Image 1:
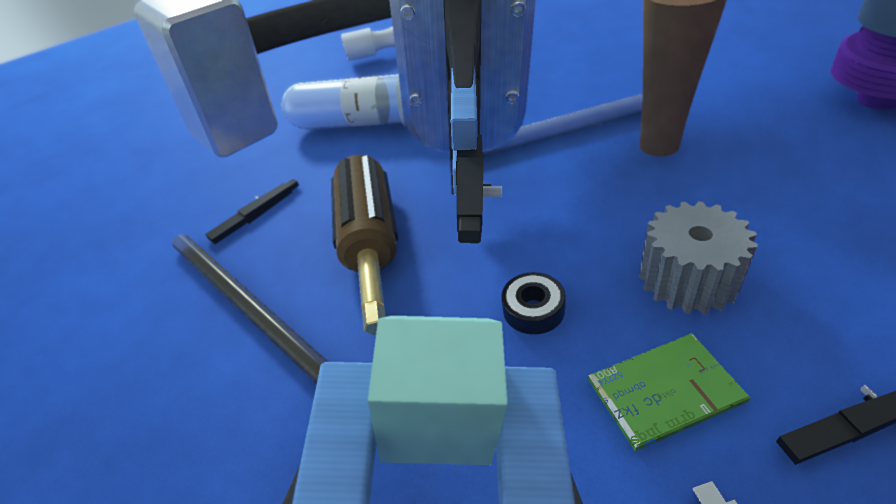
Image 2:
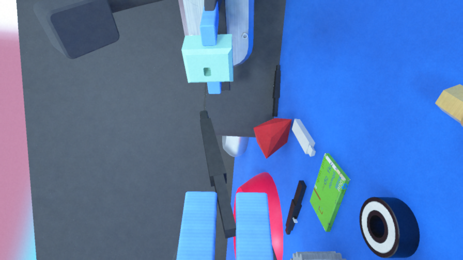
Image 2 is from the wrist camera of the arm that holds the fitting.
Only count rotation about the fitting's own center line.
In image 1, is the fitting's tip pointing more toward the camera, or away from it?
toward

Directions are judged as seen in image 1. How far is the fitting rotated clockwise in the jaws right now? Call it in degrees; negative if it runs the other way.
+2

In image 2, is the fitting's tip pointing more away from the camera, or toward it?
away
